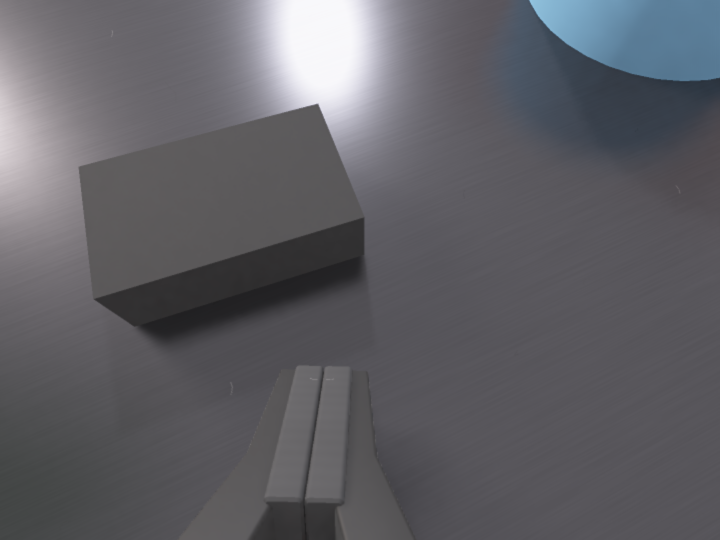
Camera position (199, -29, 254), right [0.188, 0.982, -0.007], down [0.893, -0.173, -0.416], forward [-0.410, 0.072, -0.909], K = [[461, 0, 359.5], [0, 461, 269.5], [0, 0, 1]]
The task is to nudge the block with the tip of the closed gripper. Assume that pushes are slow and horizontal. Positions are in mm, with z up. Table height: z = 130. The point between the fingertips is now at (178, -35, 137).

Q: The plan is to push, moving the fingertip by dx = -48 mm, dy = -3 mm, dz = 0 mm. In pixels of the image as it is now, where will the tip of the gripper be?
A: (289, 230)

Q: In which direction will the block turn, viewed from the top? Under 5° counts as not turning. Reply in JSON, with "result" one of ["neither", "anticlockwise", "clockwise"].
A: {"result": "anticlockwise"}
